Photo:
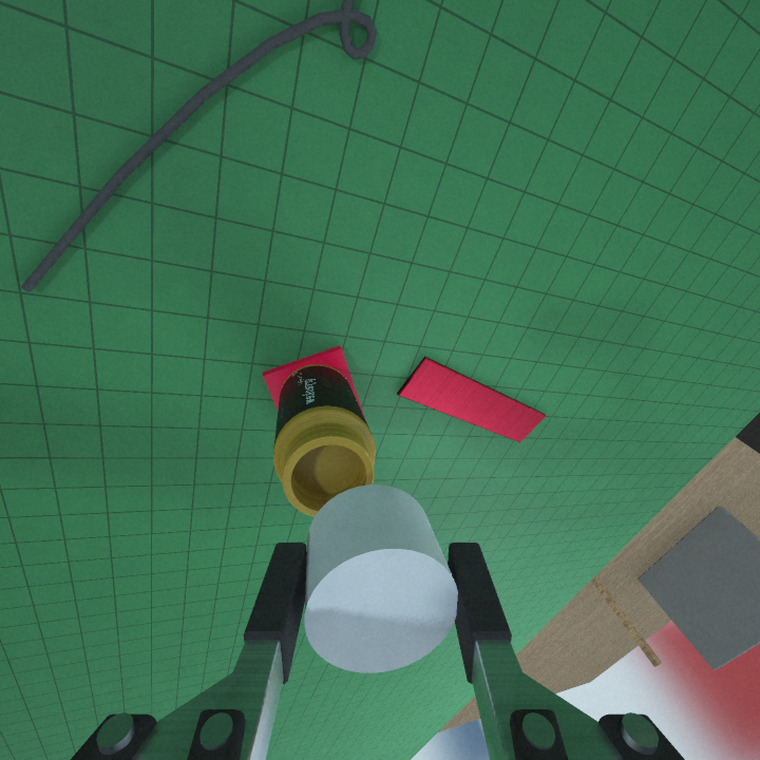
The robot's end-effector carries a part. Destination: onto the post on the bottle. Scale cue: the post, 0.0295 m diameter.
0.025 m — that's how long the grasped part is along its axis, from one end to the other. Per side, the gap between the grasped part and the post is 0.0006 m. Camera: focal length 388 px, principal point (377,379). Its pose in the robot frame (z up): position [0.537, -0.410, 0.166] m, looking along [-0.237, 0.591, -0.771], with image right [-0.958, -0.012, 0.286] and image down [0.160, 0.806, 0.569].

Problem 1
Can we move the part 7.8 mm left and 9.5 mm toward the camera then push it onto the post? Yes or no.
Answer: No. Tilt the part's back end 3° right, pivoting on its leading end. Then make that move, and push it straight on.
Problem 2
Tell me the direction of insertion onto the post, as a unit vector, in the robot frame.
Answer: [-0.07, 0.33, -0.94]
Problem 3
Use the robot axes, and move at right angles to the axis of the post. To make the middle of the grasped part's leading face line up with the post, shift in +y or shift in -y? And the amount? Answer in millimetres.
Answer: -y, 8.1 mm
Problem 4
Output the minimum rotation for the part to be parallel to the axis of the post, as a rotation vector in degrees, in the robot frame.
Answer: [0, -3, -1]
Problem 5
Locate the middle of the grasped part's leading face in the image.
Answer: (369,538)
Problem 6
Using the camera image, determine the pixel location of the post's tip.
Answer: (329,479)
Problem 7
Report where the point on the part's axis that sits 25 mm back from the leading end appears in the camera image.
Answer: (383,613)
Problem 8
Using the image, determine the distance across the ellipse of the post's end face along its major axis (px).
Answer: 90 px
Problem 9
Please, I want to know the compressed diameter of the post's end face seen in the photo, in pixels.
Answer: 77 px
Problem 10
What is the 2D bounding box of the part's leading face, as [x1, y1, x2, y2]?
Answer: [307, 484, 428, 587]
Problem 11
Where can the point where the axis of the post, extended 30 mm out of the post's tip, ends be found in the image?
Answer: (339,542)
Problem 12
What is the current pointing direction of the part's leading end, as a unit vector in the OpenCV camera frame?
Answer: [-0.15, -0.28, 0.95]
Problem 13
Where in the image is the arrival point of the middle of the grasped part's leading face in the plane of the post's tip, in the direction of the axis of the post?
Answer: (358,497)
